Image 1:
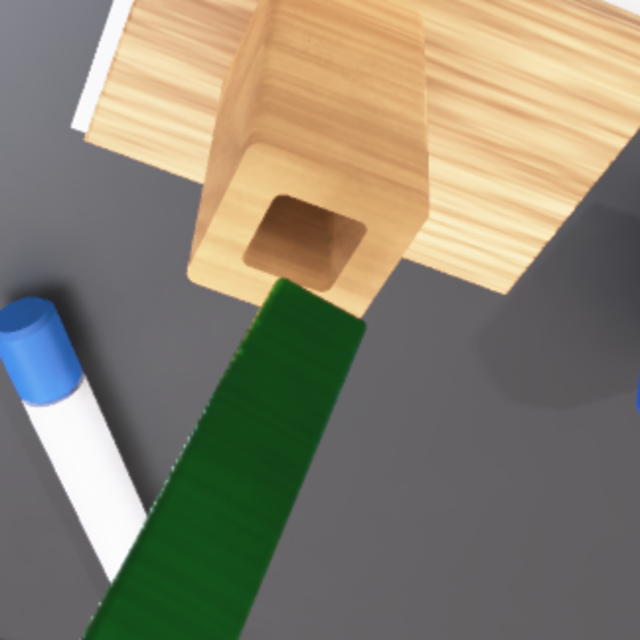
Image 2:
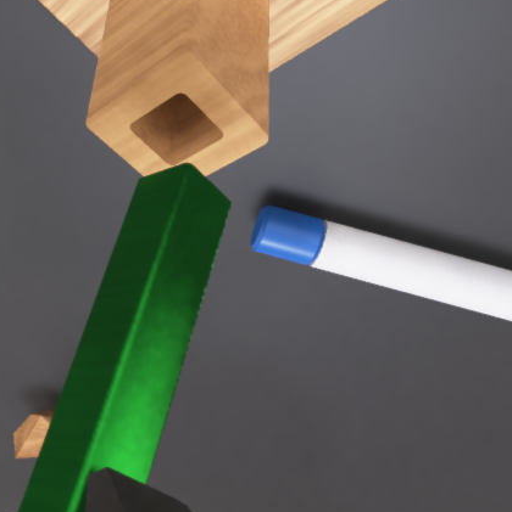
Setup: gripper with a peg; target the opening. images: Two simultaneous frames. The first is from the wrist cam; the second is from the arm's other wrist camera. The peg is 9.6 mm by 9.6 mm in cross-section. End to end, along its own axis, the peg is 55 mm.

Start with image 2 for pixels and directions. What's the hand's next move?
Swing the peg's tail end 11.3° right and 8.9° toward the camera, pivoting on its tip. Shift the peg 1.9 mm left. Then slide it straight in.
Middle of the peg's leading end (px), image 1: (302, 333)
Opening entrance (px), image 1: (303, 244)
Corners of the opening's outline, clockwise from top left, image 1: (277, 191), (371, 225), (327, 294), (238, 263)
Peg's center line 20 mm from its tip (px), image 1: (238, 469)
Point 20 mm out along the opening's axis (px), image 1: (291, 385)
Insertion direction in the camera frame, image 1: [0.16, -0.73, 0.66]
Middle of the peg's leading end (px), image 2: (184, 191)
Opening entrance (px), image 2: (176, 131)
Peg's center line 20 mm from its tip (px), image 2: (140, 323)
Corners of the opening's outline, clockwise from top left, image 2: (126, 126), (181, 90), (226, 136), (171, 167)
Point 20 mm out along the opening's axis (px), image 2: (165, 241)
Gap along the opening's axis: 11.2 mm
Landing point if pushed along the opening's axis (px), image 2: (189, 133)
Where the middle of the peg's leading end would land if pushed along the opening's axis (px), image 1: (308, 258)
